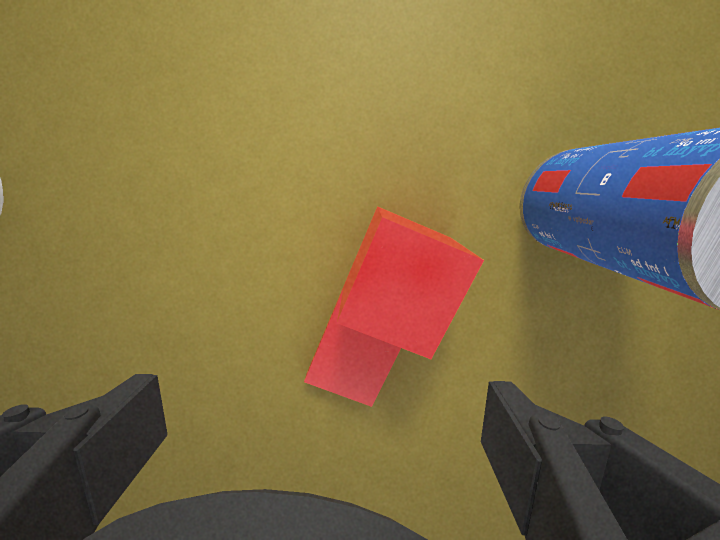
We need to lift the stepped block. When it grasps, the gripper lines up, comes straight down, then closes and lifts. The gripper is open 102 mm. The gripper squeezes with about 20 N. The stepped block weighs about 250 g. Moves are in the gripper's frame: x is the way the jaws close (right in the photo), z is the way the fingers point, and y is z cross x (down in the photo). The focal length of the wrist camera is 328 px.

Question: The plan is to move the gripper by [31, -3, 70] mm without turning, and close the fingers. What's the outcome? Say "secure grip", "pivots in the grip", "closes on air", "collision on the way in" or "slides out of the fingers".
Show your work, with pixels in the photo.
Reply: Open fingertips: [301, 312] and [498, 316]
Their height above the table: 70 mm
Way in: clear.
Between the pads: nothing. They close 3 mm short of it.
Answer: closes on air

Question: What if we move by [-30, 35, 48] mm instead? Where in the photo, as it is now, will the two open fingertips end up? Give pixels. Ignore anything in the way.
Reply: [172, 399] and [380, 403]

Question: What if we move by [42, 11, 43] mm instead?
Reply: [316, 365] and [542, 369]

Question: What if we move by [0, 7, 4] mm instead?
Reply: [173, 414] and [477, 420]

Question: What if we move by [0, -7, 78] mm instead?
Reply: [246, 298] and [434, 302]
